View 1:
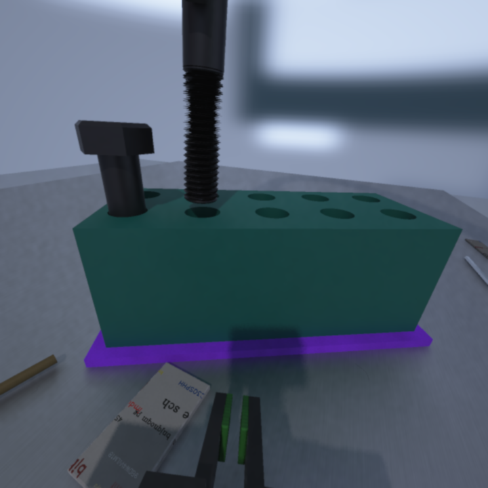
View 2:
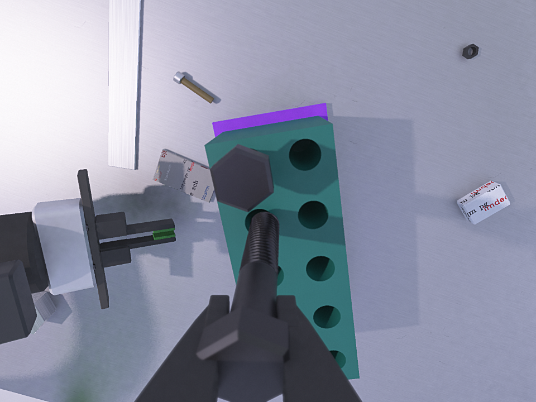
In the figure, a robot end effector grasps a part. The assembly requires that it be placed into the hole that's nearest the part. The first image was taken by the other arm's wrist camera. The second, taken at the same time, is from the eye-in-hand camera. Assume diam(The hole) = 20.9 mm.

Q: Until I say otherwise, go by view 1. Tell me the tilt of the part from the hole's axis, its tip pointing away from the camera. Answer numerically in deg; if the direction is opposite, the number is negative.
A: 2

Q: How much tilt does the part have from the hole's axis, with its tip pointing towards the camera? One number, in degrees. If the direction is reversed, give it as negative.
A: -2

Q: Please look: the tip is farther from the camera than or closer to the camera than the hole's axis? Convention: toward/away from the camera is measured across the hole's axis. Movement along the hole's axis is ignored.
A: Farther

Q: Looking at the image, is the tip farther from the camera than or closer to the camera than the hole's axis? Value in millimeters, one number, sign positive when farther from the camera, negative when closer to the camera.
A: 4.1

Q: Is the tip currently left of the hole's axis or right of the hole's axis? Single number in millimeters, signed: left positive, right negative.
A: 0.7

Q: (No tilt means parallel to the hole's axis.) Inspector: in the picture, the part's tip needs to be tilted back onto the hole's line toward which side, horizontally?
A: Right

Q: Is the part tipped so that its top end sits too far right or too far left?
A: right

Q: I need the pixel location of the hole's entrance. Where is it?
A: (202, 211)

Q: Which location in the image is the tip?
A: (201, 198)

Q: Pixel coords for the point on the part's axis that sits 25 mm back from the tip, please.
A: (201, 154)

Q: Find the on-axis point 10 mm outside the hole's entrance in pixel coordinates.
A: (202, 195)

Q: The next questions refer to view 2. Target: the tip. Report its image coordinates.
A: (264, 224)

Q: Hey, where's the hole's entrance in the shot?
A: (259, 222)

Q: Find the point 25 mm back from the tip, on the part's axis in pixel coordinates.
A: (262, 242)

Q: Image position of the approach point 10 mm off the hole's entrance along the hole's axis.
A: (259, 228)

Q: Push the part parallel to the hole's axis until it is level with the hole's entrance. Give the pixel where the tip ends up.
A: (265, 220)

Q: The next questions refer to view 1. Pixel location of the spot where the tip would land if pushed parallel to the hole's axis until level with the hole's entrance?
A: (201, 209)

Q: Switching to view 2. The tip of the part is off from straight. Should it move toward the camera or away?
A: away

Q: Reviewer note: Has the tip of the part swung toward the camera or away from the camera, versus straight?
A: The tip has swung 3° toward the camera.
